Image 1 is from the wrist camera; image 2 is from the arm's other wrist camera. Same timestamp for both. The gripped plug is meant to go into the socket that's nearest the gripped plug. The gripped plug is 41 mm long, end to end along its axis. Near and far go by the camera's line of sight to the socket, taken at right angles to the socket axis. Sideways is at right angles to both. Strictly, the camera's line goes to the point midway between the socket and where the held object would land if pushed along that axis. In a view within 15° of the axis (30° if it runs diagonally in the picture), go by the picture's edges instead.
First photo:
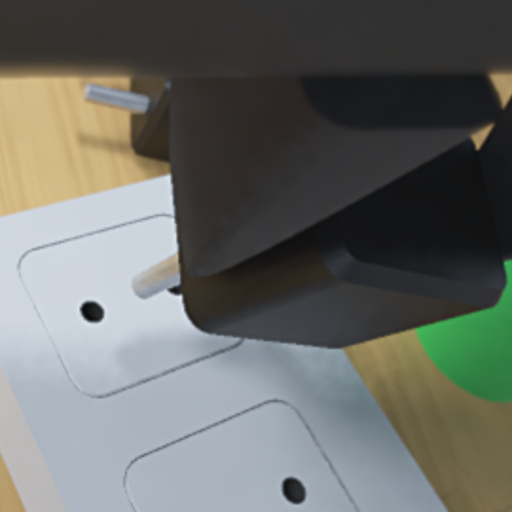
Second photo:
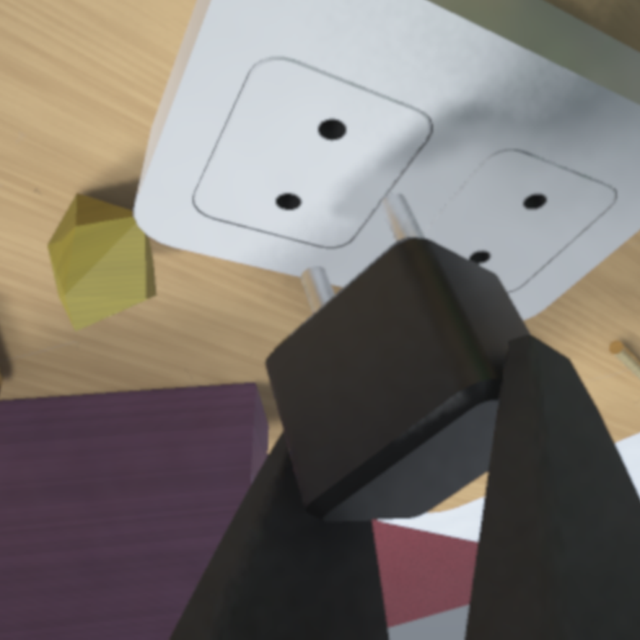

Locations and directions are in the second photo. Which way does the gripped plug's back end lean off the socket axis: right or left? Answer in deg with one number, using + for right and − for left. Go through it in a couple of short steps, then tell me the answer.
Leading end at [350, 237]
30 mm back along its center line: [416, 394]
If it were straight, that would be at [359, 407]
The difference has a component of 57.7 px right
At about 7.24 px/mm, that's 57.7 / 7.24 = 8.0 mm
Its back end leans asin(8.0 / 30) = 15° that way, so its leading end points left
=> 15
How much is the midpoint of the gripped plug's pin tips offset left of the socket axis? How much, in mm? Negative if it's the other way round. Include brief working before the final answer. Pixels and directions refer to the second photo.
Leading end at [350, 237], socket at [309, 167]
Gap along the axis ≈ 13.7 mm
Pushed straight in, it lands at [347, 177]
Its miss has a component of 38.4 px right
Scale that way ≈ 5.78 px/mm
Offset = 38.4 / 5.78 = 6.6 mm
=> -6.6
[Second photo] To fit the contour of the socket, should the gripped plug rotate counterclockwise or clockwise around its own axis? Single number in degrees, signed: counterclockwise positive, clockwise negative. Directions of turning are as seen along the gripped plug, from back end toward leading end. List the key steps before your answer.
Across its leading end, its midline runs from [304, 279] to [400, 192]
Matched to the socket, that would run from [323, 283] to [381, 186]
So it's rolled about 20° clockwise
=> 20
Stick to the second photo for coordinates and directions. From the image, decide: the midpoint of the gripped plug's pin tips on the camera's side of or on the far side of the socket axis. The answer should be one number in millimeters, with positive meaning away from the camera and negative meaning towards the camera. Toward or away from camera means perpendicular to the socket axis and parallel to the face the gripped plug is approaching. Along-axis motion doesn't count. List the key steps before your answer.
The second photo: leading end at [350, 237], socket at [309, 167]
The first photo: leading end at [187, 294], socket at [134, 297]
Let g be the gap along the axis, d the offset away from the second photo's camera, and s the offset to the right in the second photo
s ≈ 6.6 mm
In the second photo it looks 11.3 mm out along the axis: 0.7 g + 0.71 d - 0.03 s = 11.3
In the first photo it looks 5.8 mm out along the axis: 0.6 g - 0.8 d - 0.04 s = 5.8
Solving: g = 13.7 mm, d = 2.7 mm
=> 2.7
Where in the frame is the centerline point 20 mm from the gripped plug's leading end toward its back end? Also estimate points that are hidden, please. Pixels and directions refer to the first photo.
[278, 252]
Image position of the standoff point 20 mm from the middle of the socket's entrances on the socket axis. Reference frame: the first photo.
[180, 240]
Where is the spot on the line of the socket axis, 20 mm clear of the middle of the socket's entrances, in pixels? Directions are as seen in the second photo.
[309, 259]
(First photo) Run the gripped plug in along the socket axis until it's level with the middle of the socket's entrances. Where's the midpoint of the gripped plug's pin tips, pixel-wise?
[154, 329]
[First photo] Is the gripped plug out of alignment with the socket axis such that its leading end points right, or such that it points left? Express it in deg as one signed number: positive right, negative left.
-15
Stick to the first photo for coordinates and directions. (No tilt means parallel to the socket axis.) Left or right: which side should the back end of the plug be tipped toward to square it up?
Left
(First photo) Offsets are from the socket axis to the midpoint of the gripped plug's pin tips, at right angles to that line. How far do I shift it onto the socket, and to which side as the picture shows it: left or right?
6.6 mm to the left
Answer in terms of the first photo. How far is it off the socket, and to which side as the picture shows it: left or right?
6.6 mm to the right
